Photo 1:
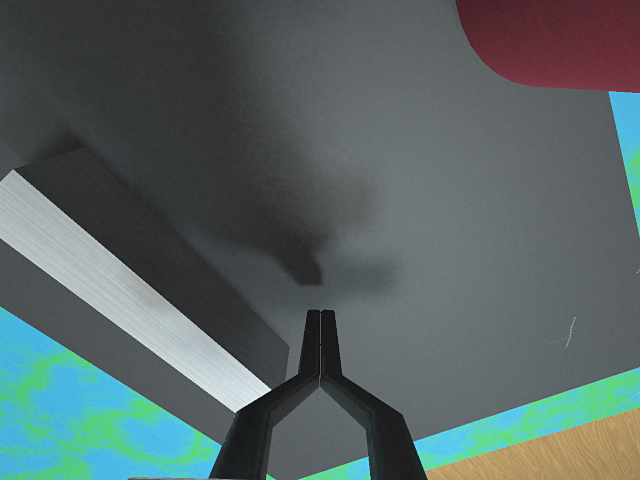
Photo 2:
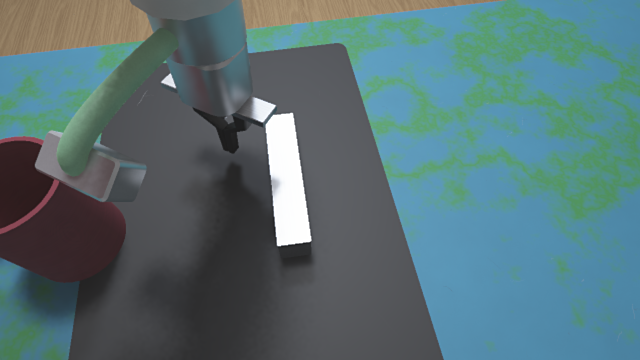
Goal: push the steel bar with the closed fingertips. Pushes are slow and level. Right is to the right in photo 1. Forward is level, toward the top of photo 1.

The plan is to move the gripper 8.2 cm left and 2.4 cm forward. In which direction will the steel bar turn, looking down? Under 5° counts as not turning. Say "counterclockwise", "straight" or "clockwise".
counterclockwise
